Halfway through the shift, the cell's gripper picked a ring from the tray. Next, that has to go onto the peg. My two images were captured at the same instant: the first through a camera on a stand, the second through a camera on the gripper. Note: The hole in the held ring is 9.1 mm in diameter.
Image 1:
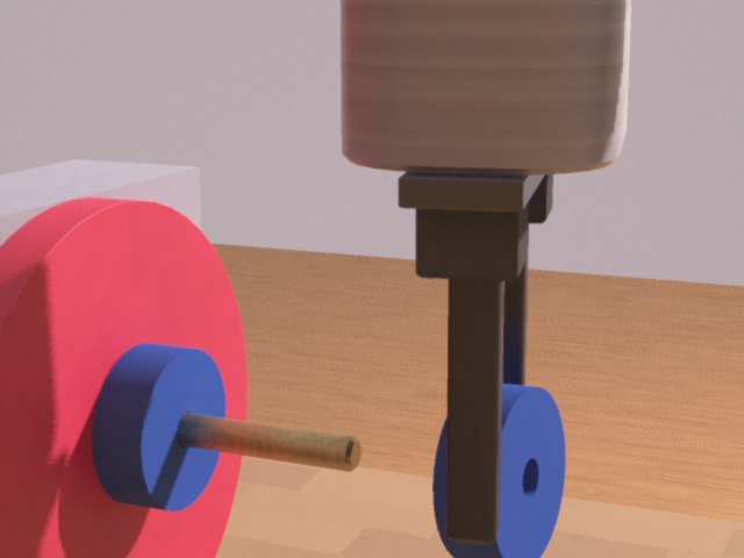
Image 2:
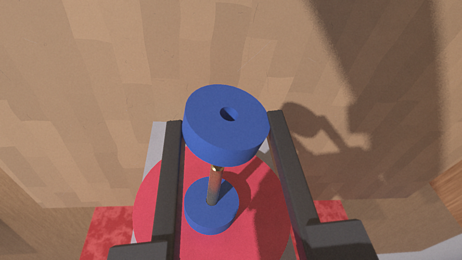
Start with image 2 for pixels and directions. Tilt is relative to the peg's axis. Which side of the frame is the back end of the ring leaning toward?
Right

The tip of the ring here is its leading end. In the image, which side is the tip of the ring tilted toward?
Left

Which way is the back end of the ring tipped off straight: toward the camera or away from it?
The back end is tipped toward the camera.

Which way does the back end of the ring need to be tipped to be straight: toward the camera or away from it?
The back end needs to be tipped away from the camera.
